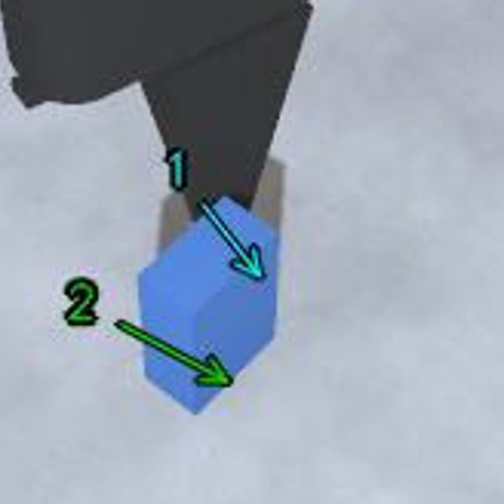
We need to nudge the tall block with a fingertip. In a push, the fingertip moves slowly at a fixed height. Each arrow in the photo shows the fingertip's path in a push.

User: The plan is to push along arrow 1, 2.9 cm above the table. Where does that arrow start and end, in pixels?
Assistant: From (202, 204) to (259, 275)

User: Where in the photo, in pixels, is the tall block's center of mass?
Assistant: (209, 307)

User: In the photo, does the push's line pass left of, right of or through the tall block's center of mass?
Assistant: Right of it

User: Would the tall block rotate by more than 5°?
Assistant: Yes.
